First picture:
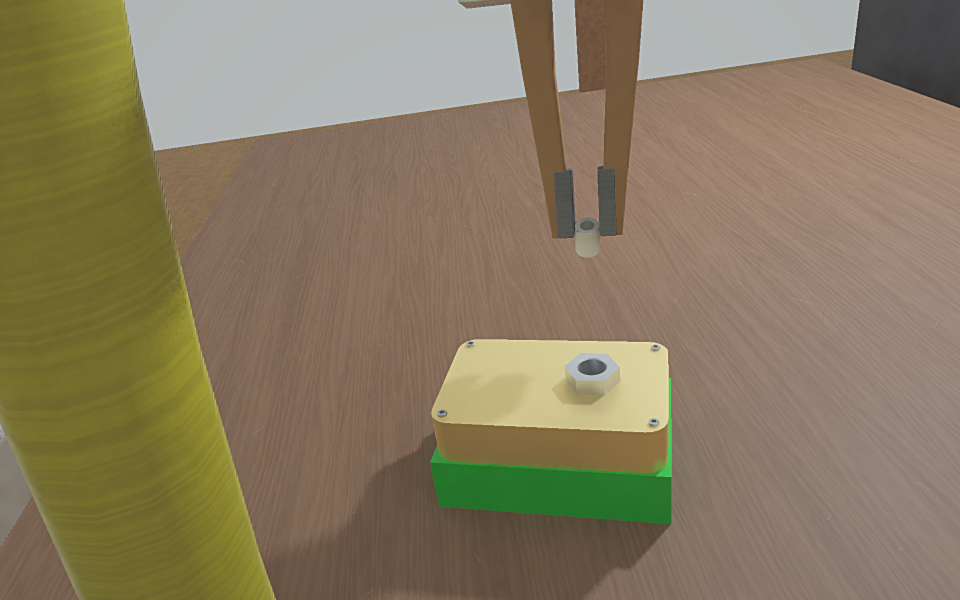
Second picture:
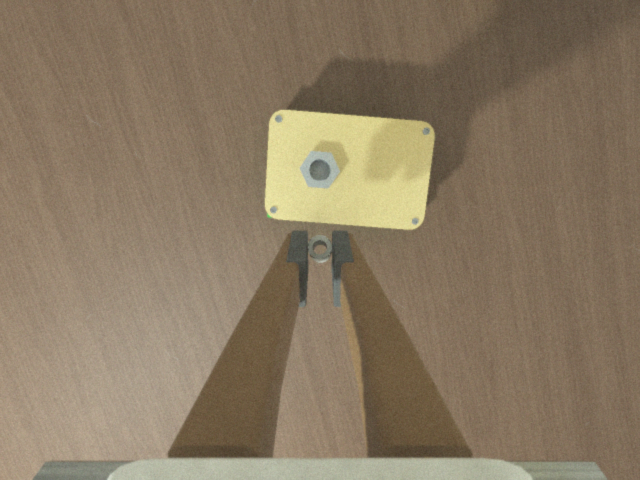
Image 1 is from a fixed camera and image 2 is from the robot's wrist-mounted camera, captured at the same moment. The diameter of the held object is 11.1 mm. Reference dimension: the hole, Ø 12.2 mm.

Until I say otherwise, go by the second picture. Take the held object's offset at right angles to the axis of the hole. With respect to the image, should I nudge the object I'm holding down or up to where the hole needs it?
up
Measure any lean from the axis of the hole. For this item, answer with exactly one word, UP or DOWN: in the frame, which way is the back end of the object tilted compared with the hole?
UP
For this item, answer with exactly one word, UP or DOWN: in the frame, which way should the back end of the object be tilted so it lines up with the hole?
DOWN
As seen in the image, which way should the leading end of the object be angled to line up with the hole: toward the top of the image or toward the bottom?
top
